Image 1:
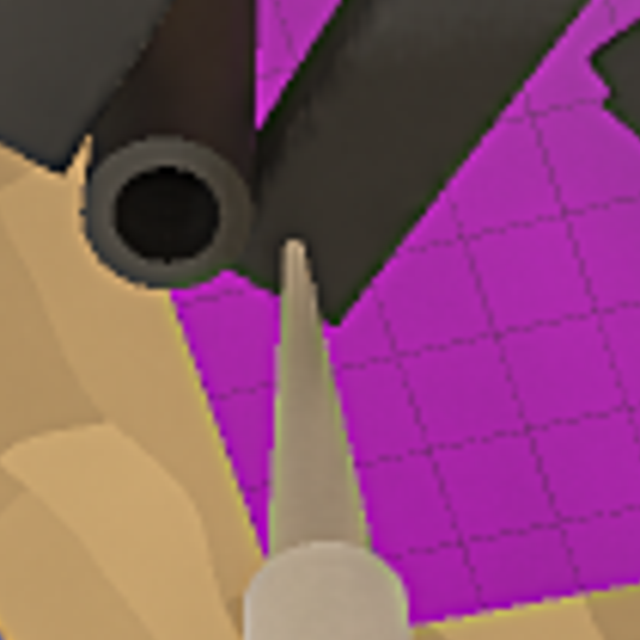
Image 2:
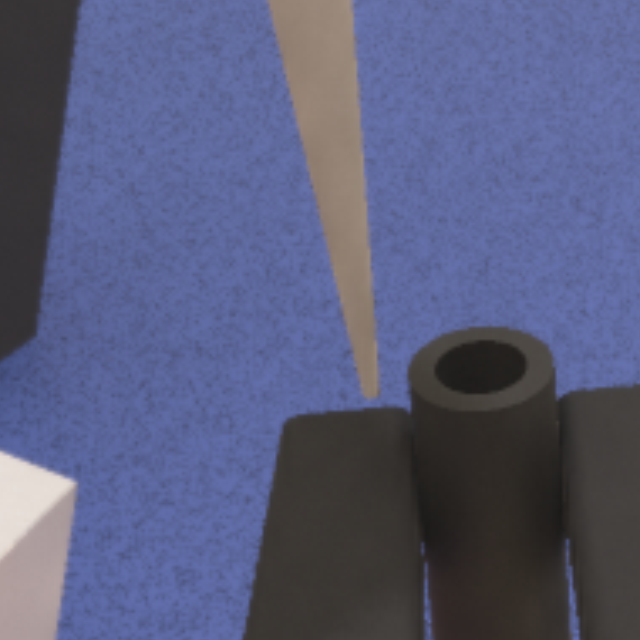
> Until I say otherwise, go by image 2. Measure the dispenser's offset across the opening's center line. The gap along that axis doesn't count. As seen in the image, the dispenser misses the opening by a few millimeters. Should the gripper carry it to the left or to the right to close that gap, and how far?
To the right, 7.6 mm
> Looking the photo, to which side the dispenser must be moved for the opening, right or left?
Right
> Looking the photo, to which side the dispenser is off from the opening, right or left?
Left
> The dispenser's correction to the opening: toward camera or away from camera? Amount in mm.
Away from camera, 1.9 mm.
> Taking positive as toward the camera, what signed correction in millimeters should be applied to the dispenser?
-1.9 mm
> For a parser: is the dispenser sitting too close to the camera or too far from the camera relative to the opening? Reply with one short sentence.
It is too close to the camera.
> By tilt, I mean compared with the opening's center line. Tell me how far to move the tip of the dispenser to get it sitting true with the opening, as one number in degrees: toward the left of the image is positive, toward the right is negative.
3°
